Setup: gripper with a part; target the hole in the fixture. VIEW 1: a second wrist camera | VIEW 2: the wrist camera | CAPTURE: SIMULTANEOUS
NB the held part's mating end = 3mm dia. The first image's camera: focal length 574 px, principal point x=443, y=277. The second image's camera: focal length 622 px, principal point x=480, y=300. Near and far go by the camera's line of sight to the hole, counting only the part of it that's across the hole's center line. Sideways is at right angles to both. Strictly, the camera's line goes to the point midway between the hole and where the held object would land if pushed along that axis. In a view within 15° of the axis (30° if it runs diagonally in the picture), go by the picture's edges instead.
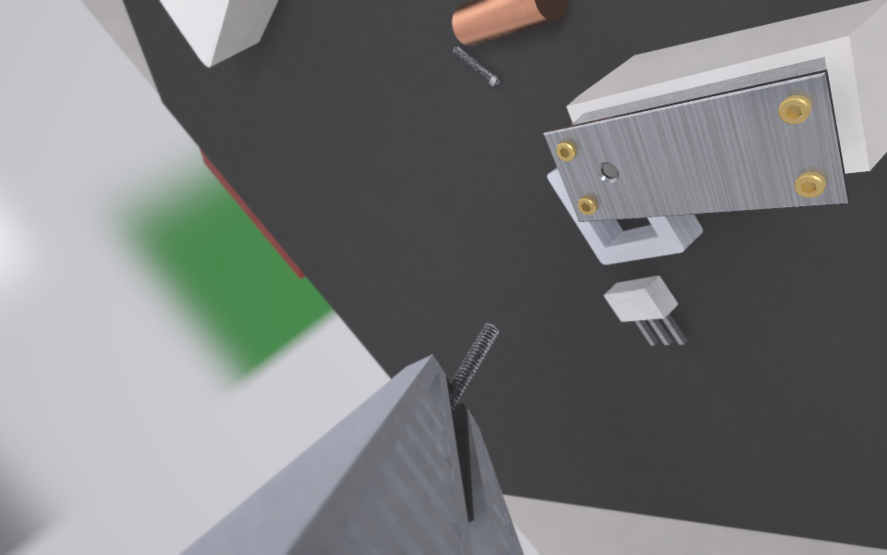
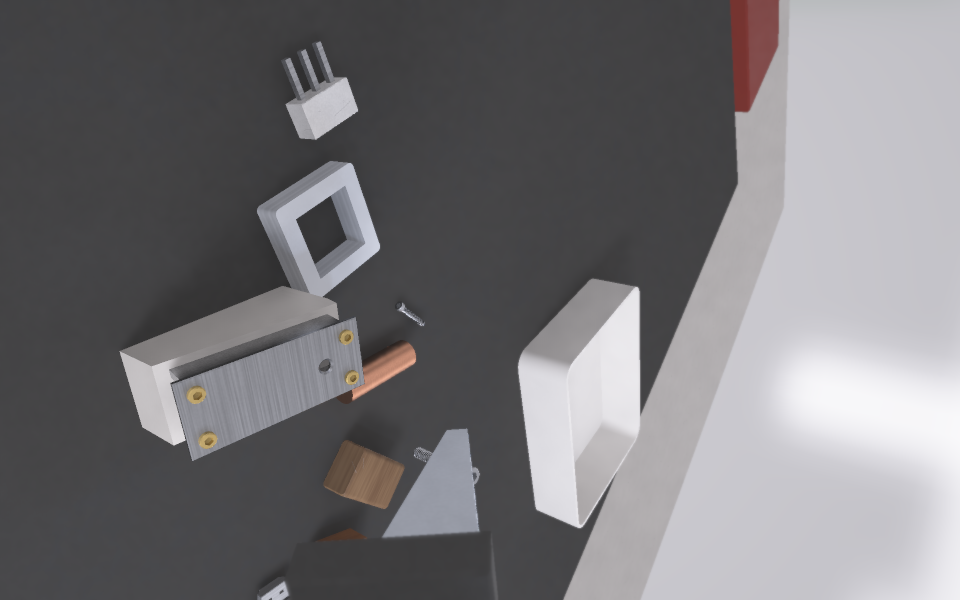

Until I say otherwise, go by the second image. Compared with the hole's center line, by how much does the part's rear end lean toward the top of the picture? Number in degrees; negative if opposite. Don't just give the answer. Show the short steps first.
Tip at x=417, y=452
10 mm back along its center line: x=440, y=462
If it were straight, that would be at x=441, y=468
The difference has a component of 4.7 px toward the top of the picture
At about 3.95 px/mm, that's 4.7 / 3.95 = 1.2 mm
Its rear end leans asin(1.2 / 10) = 7° that way, so its tip points toward the bottom of the picture
So: 7
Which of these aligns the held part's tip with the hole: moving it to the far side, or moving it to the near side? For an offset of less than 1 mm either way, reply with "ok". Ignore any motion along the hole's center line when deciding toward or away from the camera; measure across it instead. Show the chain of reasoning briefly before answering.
The second image: tip at x=417, y=452, hole at x=326, y=366
The first image: tip at x=492, y=327, hole at x=608, y=172
Let g be the gap along the axis, d the offset away from the second image's camera, and s the offset downward in the second image
s ≈ 6.1 mm
In the second image it looks 33.5 mm out along the axis: 0.61 g + 0.79 d - 0.02 s = 33.5
In the first image it looks 3.3 mm across the axis (right is positive): -1.0 d - 0.08 s = 3.3
Solving: g = 60.0 mm, d = -3.8 mm
So: Far side
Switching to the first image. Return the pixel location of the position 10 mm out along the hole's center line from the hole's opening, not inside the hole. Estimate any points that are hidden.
x=589, y=193
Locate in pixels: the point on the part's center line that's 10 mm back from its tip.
x=465, y=372
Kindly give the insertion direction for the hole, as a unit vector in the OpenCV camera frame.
[0.60, -0.59, 0.53]
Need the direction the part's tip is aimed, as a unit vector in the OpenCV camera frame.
[0.50, -0.74, 0.45]
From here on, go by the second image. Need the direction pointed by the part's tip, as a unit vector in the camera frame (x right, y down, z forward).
[-0.66, -0.08, 0.75]
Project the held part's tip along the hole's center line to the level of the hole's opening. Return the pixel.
x=307, y=376
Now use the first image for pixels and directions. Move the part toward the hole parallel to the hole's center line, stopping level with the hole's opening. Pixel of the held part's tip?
x=633, y=165
